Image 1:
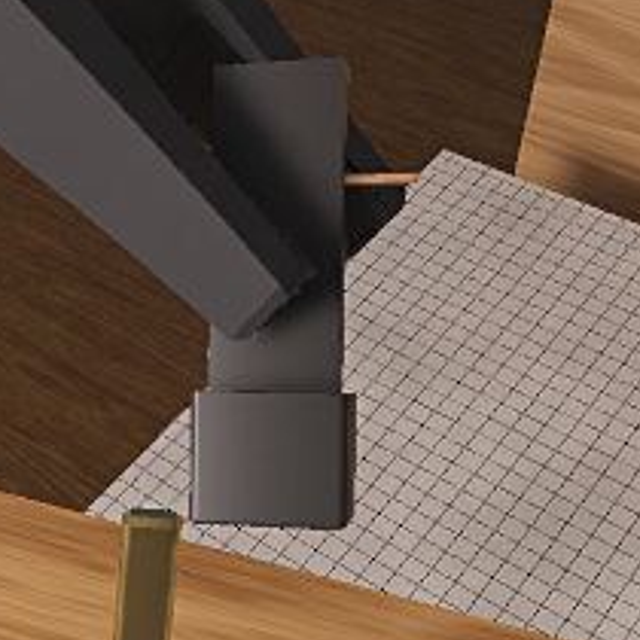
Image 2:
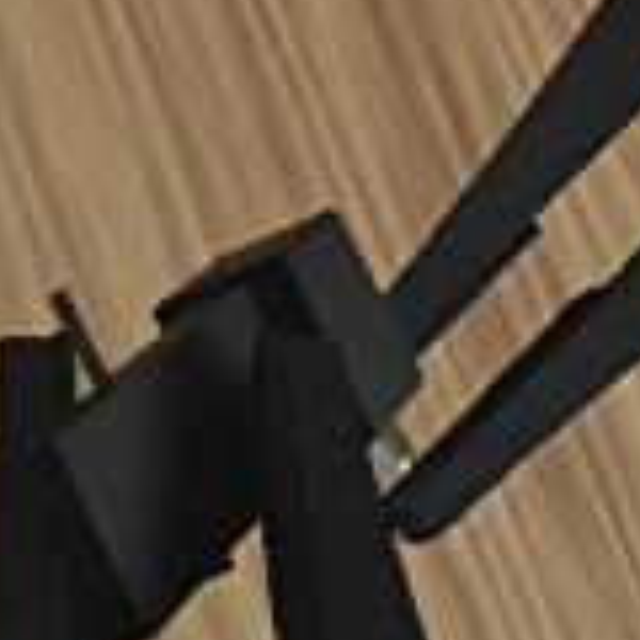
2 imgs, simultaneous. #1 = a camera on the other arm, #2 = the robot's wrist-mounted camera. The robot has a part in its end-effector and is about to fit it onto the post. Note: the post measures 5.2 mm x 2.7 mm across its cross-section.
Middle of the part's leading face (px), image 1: (273, 520)
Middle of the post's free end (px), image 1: (153, 513)
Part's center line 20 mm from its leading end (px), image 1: (277, 265)
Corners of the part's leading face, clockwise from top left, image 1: (187, 523), (210, 511), (355, 518), (345, 531)
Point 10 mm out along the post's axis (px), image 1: (162, 409)
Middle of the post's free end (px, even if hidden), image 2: (329, 513)
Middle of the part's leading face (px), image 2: (318, 320)
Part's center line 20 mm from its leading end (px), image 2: (198, 434)
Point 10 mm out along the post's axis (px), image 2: (324, 525)
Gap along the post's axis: 4 mm
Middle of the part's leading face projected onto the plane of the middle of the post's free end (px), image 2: (320, 321)
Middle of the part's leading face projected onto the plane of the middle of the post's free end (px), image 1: (267, 567)
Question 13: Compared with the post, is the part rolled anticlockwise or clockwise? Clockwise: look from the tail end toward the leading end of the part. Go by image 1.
Clockwise
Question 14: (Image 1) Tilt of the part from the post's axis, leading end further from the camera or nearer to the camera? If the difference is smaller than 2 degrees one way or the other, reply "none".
Nearer
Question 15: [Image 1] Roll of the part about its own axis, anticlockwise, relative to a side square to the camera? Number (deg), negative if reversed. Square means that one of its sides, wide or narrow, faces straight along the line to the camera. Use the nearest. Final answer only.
-8
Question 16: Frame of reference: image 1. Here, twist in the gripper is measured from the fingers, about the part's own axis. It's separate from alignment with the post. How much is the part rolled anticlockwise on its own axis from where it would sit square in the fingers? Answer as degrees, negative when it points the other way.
30
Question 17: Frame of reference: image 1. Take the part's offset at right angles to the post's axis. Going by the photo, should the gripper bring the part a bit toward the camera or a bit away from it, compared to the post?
A bit away from the camera, 6 mm.
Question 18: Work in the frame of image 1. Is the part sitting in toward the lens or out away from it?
in
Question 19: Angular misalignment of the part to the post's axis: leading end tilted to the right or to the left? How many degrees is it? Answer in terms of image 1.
6 degrees right
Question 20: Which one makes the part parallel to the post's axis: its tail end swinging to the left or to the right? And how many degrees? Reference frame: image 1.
6 degrees right
